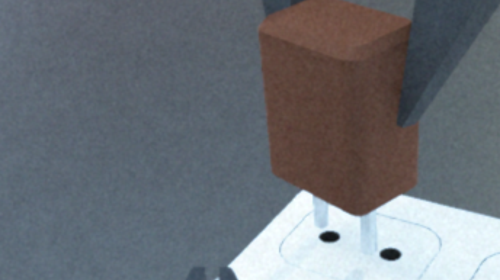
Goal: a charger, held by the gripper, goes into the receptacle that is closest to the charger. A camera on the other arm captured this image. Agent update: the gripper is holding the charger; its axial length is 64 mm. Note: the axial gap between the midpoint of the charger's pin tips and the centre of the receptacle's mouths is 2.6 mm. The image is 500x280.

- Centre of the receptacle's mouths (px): (359, 245)
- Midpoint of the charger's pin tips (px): (344, 237)
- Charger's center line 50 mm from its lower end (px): (338, 73)
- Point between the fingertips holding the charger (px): (344, 102)
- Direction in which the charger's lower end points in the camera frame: [0.12, 0.80, 0.58]
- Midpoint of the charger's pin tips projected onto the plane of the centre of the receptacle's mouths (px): (344, 245)
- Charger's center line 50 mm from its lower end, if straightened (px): (344, 75)

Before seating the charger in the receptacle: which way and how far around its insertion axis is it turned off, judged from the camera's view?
clockwise 19°

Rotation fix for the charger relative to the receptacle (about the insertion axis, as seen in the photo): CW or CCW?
CCW

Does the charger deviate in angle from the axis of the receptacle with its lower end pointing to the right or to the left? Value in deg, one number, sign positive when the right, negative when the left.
2

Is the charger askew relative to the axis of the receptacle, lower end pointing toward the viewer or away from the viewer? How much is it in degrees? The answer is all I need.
Toward, 1 degree

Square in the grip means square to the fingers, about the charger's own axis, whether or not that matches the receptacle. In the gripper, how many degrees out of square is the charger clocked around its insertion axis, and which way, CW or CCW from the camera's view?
4° CW

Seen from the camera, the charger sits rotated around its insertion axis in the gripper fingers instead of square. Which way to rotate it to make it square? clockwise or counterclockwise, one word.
counterclockwise
